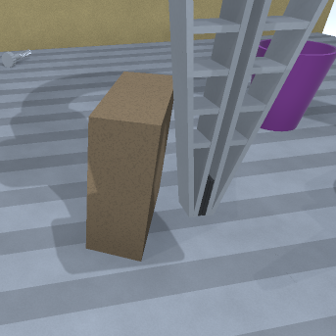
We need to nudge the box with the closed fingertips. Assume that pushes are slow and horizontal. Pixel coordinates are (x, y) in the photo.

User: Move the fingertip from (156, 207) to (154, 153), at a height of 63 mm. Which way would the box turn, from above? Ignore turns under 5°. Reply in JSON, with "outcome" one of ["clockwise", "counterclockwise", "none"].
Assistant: {"outcome": "counterclockwise"}
